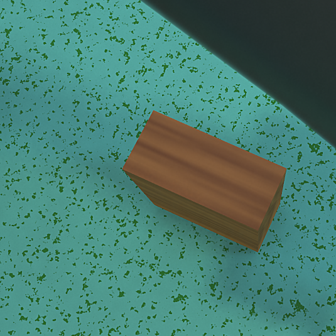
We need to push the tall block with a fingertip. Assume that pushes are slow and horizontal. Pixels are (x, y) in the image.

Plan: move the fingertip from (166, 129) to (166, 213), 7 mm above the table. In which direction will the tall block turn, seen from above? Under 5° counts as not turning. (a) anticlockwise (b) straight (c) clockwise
a

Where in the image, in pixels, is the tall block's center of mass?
(211, 189)

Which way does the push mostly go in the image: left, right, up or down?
down
